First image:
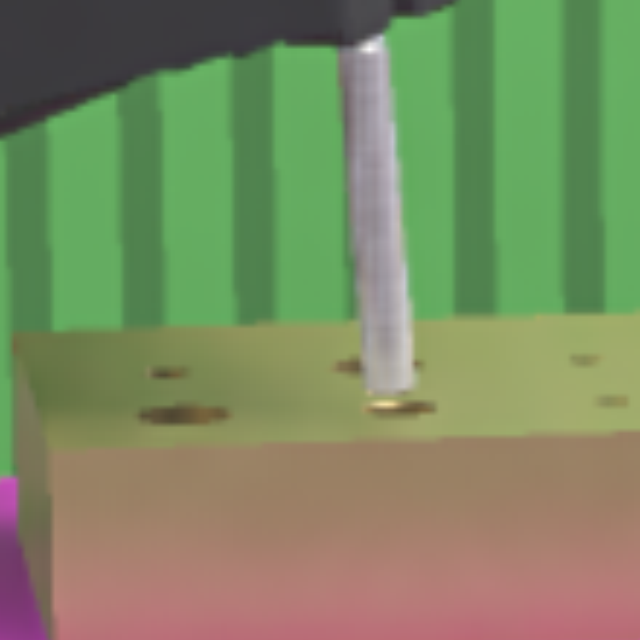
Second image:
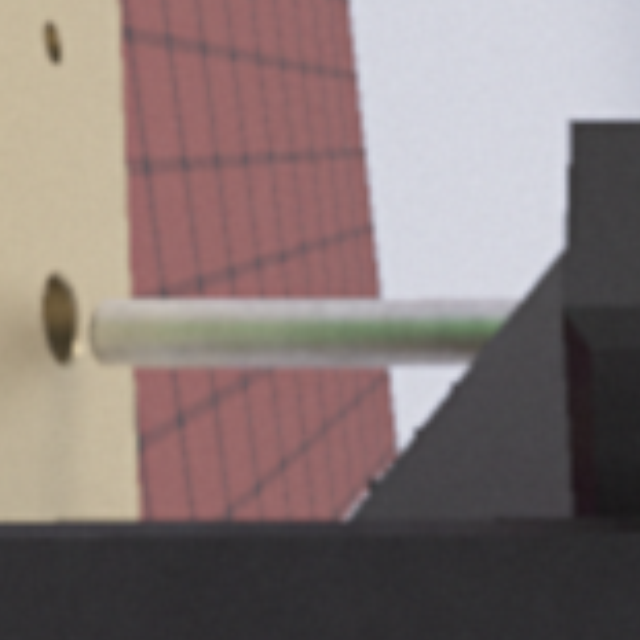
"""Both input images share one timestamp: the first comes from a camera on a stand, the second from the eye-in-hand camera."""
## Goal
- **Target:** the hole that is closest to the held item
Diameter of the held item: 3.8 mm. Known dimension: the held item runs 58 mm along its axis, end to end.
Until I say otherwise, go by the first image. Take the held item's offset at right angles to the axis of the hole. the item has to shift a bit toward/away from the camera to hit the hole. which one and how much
away, 1.3 mm
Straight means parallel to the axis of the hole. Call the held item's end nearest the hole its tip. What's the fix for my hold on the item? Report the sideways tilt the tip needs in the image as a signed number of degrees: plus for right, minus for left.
-3.8°
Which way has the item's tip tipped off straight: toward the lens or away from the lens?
Away from the lens, by 2.4°.
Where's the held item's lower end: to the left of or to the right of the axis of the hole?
left
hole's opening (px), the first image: [399, 408]
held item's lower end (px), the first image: [390, 391]
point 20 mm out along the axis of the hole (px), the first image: [395, 137]
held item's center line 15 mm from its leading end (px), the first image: [373, 190]
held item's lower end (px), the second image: [98, 334]
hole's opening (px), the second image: [62, 319]
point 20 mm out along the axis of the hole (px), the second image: [426, 290]
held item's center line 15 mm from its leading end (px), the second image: [370, 332]
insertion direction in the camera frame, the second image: [-1.00, 0.08, 0.03]
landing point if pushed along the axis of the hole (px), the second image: [71, 336]
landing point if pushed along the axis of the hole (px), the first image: [390, 411]
